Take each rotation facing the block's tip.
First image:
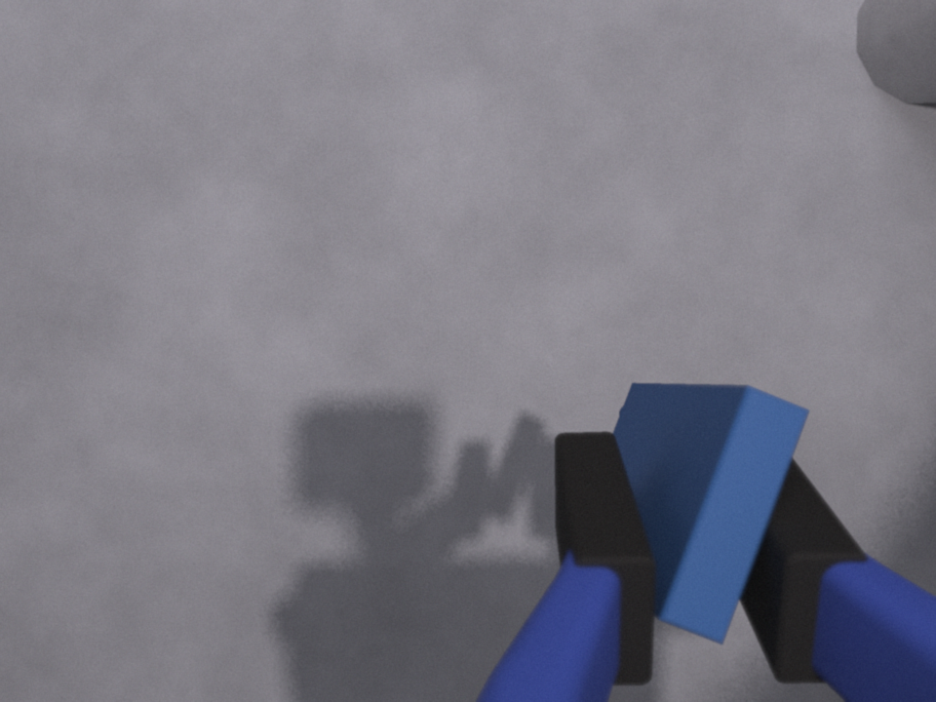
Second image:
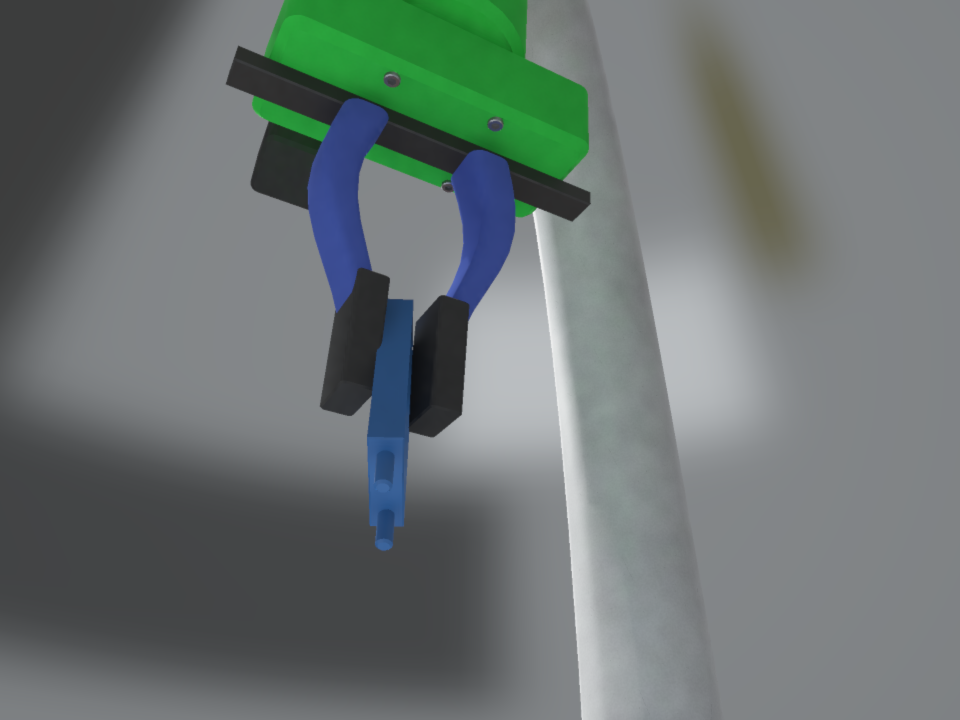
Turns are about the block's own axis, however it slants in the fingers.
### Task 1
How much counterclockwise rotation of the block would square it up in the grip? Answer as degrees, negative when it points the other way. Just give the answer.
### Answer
-23
